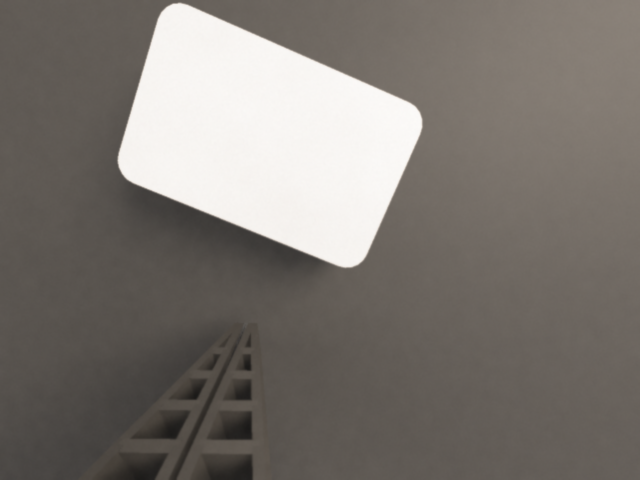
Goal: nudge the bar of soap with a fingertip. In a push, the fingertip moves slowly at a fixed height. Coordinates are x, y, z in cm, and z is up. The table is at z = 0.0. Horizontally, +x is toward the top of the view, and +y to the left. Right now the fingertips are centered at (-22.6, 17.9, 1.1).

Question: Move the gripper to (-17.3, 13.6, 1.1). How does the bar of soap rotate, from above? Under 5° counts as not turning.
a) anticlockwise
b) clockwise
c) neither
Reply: a

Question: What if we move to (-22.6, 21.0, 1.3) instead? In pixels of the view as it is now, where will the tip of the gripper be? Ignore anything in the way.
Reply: (170, 338)
